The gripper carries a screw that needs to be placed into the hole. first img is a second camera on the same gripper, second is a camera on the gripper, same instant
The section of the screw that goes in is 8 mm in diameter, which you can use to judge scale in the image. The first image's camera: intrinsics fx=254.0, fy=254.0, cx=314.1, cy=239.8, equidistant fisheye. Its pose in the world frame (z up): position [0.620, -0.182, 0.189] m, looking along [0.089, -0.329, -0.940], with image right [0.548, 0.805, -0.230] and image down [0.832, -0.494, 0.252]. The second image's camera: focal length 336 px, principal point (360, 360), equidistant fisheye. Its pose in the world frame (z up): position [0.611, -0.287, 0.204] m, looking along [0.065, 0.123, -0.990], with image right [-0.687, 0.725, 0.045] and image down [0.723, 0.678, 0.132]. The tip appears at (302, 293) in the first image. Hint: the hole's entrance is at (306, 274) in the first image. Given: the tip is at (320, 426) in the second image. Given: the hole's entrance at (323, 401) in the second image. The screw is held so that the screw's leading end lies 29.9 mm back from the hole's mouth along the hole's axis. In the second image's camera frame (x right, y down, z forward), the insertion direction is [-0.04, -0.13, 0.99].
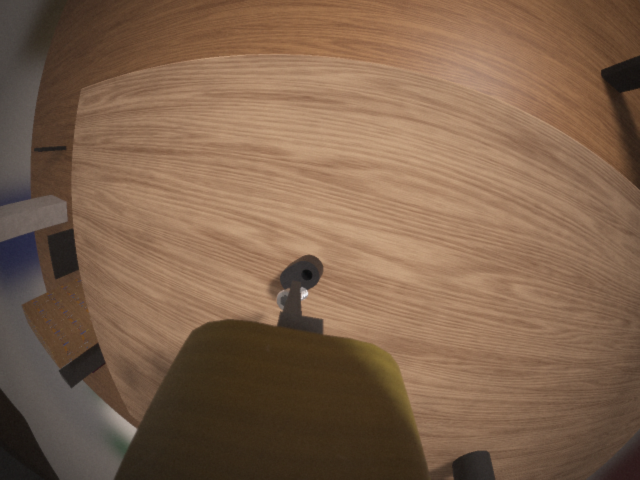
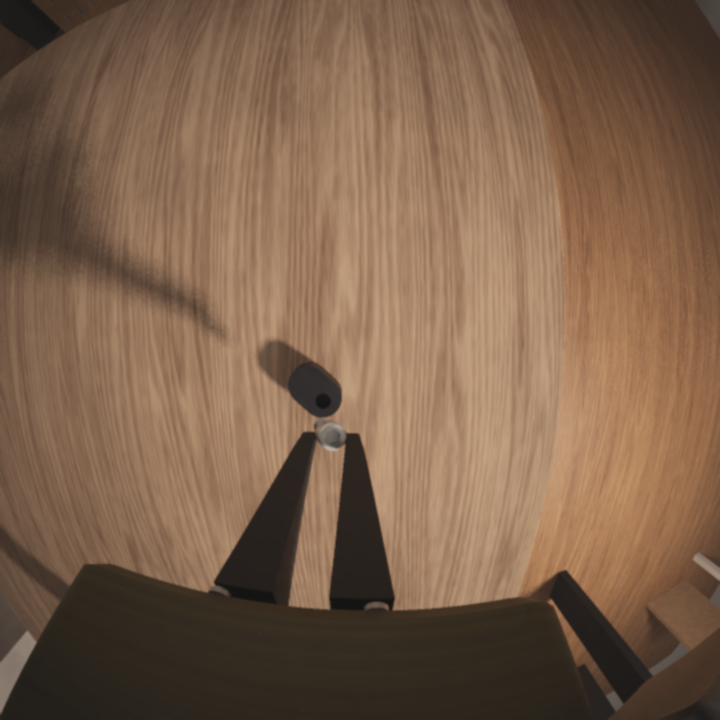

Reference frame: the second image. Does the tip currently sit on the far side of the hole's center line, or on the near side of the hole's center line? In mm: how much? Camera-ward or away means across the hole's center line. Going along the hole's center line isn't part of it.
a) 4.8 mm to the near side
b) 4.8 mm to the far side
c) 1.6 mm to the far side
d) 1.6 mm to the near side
b
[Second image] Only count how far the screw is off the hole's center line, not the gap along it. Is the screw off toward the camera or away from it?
away
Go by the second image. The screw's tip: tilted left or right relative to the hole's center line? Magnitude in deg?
left, 12°
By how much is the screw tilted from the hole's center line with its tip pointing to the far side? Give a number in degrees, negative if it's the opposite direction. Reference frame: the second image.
12
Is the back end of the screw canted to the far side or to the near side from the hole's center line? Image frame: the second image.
near side
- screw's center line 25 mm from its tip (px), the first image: (287, 300)
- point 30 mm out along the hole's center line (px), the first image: (295, 291)
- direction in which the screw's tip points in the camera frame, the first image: [0.31, 0.03, 0.95]
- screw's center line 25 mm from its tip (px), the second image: (331, 436)
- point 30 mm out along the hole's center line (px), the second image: (319, 416)
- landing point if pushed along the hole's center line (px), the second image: (324, 409)
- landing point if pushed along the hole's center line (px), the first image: (313, 276)
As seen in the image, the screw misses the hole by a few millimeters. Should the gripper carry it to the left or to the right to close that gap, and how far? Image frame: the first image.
To the left, 5.1 mm
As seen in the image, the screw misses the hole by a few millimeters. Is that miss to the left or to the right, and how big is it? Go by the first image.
To the right, 5.1 mm
